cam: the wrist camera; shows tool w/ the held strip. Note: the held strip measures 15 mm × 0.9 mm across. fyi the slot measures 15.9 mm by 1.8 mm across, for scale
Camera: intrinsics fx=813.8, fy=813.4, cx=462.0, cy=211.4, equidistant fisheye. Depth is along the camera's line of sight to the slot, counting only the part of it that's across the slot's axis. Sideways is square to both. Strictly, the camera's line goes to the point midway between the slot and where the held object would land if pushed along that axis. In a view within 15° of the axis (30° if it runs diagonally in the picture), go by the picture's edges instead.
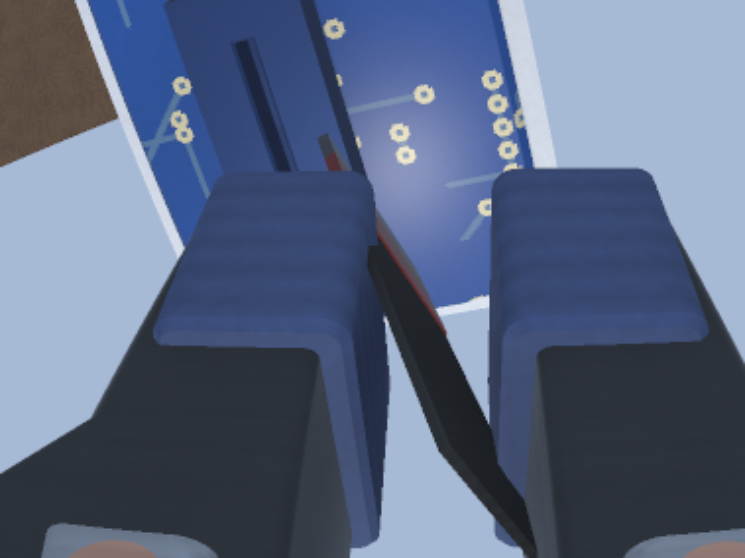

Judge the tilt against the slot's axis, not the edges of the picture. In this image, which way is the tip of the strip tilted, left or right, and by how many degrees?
Left, 15 degrees
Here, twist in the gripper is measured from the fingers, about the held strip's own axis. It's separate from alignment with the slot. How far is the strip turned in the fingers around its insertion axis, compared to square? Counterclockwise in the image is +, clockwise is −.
26°
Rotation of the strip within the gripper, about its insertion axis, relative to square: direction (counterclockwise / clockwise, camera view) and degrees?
counterclockwise, 26°
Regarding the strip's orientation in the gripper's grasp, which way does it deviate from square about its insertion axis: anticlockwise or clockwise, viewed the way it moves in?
Anticlockwise
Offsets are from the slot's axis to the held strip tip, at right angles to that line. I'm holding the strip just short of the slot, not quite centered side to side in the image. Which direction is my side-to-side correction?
Leftward.
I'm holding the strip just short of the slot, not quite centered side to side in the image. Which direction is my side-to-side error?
Rightward.
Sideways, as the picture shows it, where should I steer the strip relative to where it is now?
Further left
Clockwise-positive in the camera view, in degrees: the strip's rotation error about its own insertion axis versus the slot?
-14°
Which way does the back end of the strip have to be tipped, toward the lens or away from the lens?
Away from the lens
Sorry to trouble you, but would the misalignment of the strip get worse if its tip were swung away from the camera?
Yes
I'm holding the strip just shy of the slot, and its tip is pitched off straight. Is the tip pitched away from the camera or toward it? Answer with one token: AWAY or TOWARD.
AWAY
